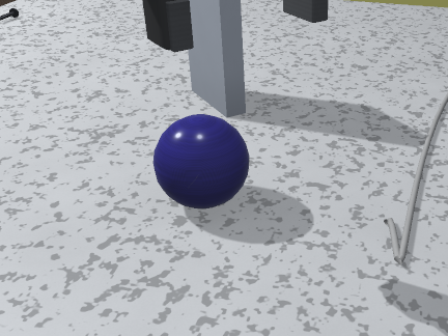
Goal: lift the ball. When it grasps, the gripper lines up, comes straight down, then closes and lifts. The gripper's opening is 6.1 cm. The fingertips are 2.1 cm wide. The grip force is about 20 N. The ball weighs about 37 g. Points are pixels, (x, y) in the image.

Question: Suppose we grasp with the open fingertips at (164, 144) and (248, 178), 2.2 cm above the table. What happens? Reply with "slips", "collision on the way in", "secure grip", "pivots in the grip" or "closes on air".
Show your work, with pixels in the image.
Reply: Way in: clear.
The fingers overlap it by 2.7 cm from their tips.
Width at the pads: 4.8 cm
Once gripped, the pads press on it head-on.
Weight: about 37 g
Center of mass: (202, 161), 0.4 cm horizontally from the middle of where it's gripped
The pads can hold that.
Answer: secure grip
